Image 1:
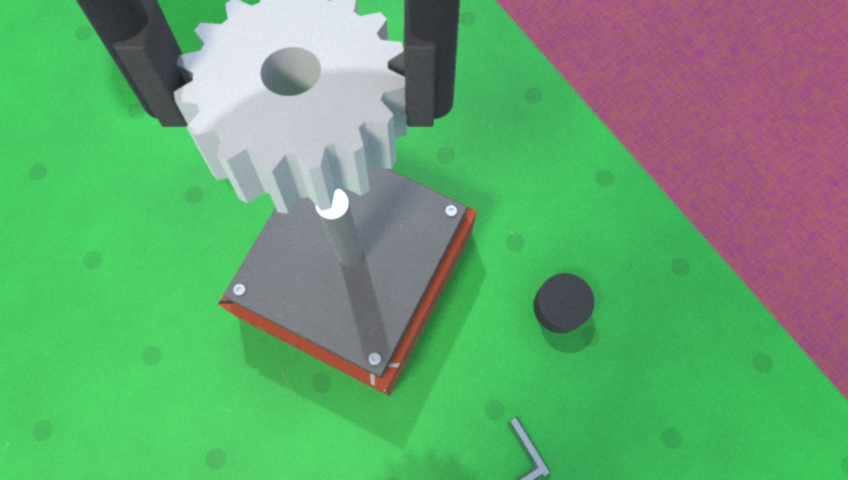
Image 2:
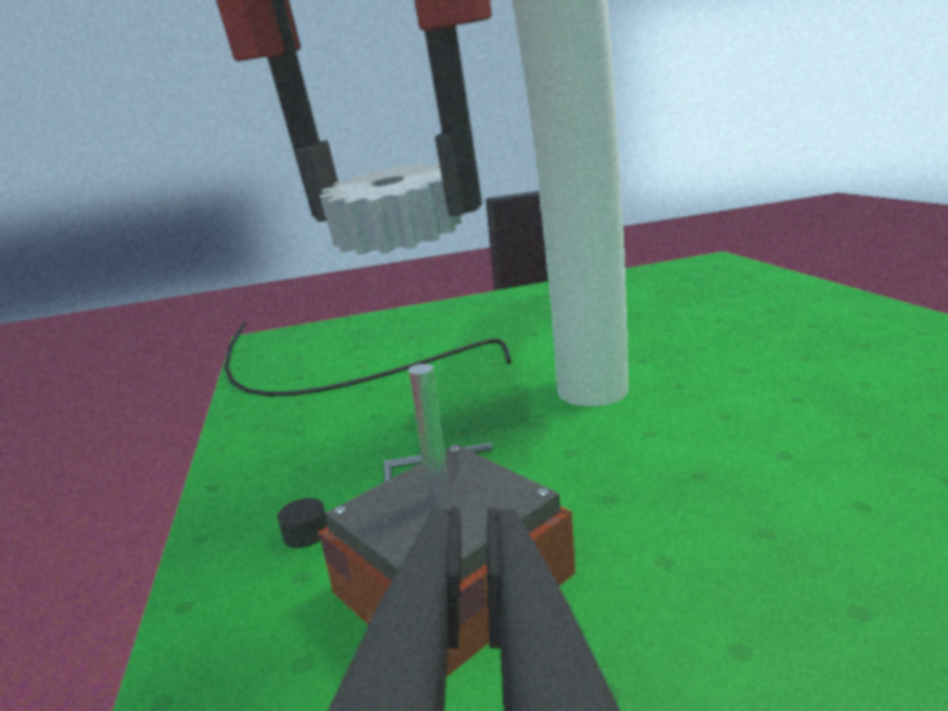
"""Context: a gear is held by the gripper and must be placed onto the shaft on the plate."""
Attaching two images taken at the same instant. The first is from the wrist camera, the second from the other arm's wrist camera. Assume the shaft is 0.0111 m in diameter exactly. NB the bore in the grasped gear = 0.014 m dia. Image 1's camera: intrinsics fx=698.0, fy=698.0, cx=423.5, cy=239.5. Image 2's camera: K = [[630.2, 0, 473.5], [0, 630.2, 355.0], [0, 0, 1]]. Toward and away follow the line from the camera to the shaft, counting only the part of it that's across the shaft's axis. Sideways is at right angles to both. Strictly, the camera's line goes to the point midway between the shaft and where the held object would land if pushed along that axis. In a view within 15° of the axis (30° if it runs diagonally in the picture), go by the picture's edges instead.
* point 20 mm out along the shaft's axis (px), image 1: (323, 182)
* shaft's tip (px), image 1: (331, 203)
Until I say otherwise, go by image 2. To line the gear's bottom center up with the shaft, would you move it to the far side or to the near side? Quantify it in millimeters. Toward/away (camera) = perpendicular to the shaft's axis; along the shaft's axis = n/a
far side, 0.6 mm
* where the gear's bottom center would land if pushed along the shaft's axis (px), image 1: (333, 200)
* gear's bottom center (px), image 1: (304, 120)
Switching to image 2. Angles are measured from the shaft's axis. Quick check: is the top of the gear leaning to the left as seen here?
Yes.
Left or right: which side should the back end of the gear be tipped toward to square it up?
Right
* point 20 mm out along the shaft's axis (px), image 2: (414, 326)
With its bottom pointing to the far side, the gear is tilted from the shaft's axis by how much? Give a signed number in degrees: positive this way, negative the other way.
+7.3
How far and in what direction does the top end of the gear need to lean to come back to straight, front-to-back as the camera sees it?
7.3° away from the camera
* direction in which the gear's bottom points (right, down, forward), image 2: [0.15, 0.86, 0.48]
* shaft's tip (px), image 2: (420, 368)
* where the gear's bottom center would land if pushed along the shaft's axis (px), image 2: (418, 369)
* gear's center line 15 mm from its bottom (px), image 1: (294, 84)
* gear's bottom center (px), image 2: (398, 230)
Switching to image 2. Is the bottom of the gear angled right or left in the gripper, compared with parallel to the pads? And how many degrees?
0.0°
